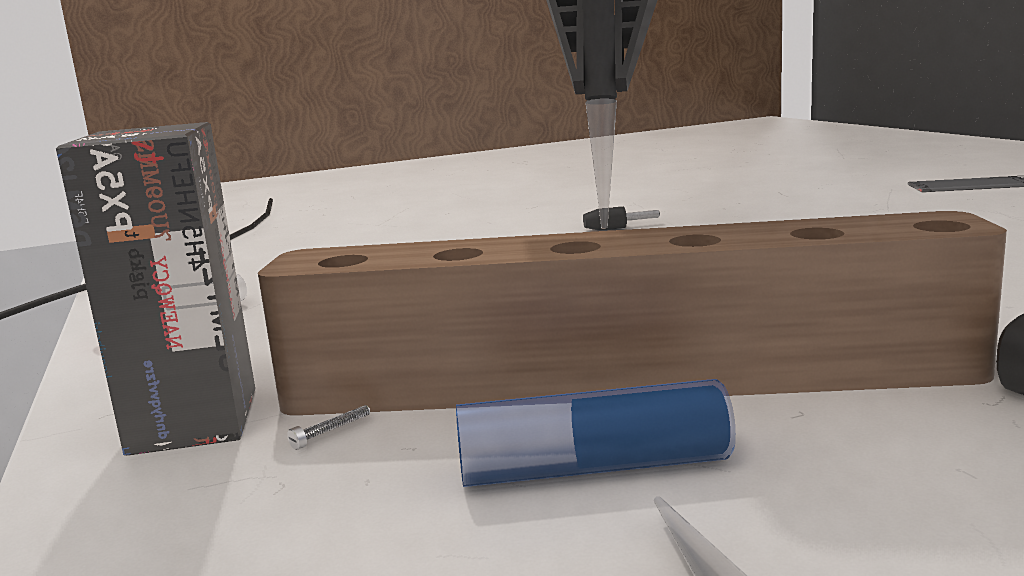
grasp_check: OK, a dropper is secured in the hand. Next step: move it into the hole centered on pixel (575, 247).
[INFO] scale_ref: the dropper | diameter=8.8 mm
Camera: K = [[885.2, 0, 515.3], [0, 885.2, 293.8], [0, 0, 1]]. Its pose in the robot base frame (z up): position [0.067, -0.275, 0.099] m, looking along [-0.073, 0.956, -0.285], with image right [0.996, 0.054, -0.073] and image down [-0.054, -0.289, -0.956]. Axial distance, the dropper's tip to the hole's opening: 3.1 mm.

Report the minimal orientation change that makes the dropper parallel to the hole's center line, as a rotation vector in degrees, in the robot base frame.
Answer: [15, -2, 0]

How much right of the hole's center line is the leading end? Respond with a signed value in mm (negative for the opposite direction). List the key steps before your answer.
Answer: Leading end at (604, 228), hole at (575, 247)
Gap along the axis ≈ 3.1 mm
Pushed straight in, it lands at (604, 238)
Its miss has a component of 29.9 px right
Scale that way ≈ 3.6 px/mm
Offset = 29.9 / 3.6 = 8.3 mm
Final answer: 8.3

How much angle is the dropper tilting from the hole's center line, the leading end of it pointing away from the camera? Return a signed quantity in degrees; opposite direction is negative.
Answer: -15

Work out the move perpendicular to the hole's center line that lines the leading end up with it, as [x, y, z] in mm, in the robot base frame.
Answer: [-8.4, -8.3, 0.0]

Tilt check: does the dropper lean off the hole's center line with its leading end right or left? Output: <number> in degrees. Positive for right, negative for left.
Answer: -1

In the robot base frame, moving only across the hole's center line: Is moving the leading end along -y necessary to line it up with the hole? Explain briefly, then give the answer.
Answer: Move right ≈ -8.3 mm, along [1.00, -0.01, 0.00]
Move farther from the camera ≈ -8.4 mm, along [0.01, 1.00, 0.00]
y: -8.3 × -0.01 + -8.4 × 1.0 = -8.3 mm
Final answer: yes

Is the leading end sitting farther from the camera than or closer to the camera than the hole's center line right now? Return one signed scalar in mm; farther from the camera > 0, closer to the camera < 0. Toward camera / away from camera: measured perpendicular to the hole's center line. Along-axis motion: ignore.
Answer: 8.4

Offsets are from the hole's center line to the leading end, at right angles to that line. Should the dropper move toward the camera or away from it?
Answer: toward

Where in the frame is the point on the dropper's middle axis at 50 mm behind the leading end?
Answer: (599, 49)

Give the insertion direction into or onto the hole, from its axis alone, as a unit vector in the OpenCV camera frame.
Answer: [0.07, 0.96, 0.28]

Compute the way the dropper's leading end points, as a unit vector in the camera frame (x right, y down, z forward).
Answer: [0.03, 1.00, 0.03]

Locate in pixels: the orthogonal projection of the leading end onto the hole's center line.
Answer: (574, 236)
